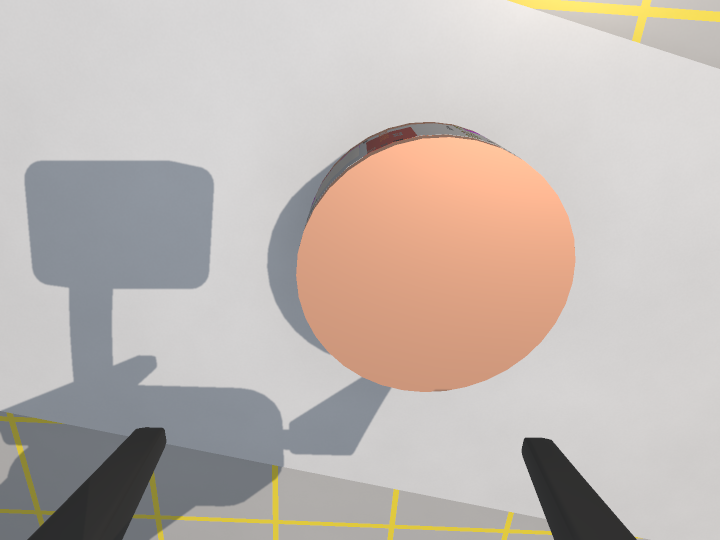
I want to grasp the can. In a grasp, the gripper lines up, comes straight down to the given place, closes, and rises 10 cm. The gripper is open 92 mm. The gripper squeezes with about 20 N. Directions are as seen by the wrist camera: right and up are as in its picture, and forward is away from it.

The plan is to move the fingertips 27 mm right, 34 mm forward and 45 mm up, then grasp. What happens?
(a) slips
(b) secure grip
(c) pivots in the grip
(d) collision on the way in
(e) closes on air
b

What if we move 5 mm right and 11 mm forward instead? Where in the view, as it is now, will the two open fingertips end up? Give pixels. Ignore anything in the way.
[201, 422] and [529, 430]

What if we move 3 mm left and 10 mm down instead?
[154, 475] and [511, 484]
